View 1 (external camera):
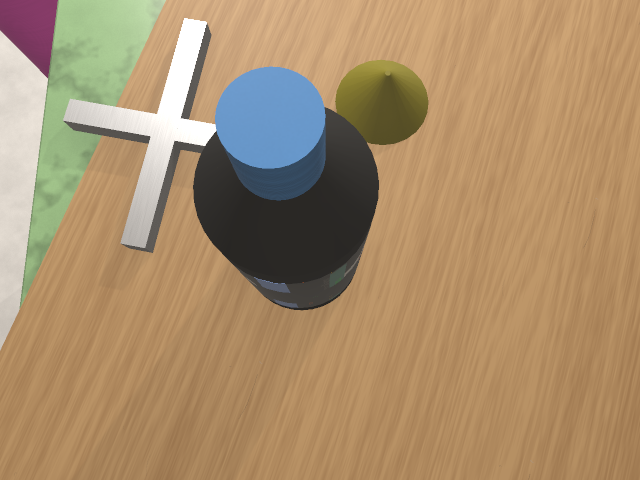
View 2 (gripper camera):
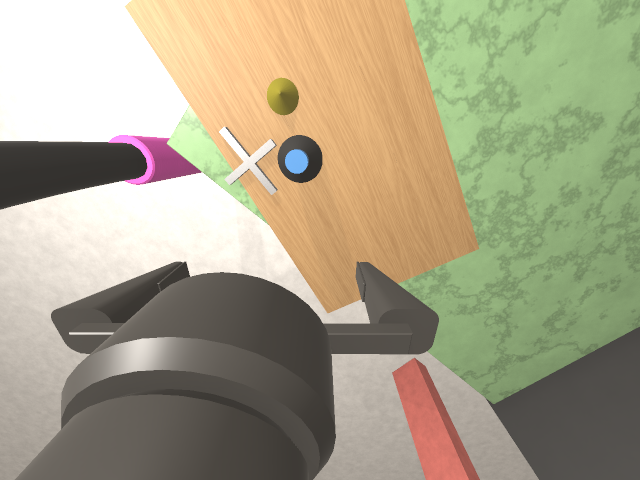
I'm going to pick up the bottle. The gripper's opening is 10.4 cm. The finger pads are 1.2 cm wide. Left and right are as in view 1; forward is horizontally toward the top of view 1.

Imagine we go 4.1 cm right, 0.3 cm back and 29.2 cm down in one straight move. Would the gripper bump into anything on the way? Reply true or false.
true
